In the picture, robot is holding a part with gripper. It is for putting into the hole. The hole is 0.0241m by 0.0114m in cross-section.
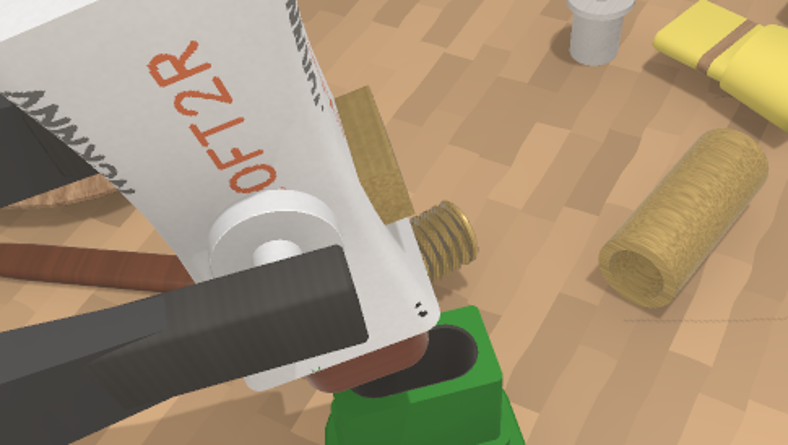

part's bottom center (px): (368, 357)
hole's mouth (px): (410, 360)
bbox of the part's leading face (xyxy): [311, 323, 426, 393]
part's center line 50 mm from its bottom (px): (249, 157)
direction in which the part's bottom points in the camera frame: [0.26, 0.49, 0.83]
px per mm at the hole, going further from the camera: 4.6
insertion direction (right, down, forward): [0.08, 0.53, 0.84]
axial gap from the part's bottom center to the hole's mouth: 4.4 mm
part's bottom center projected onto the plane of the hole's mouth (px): (371, 371)
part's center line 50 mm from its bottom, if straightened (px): (321, 138)
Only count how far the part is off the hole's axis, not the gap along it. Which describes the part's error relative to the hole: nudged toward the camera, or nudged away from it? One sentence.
It's nudged toward the camera.
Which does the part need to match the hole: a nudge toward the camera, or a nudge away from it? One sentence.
It needs a nudge away from the camera.
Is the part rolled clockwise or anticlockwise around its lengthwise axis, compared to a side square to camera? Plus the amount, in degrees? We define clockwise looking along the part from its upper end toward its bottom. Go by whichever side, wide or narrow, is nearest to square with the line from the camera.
clockwise, 13 degrees
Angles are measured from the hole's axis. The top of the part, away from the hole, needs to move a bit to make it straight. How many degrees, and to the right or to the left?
11° to the right
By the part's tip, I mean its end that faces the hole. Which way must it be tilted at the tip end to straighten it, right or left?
left
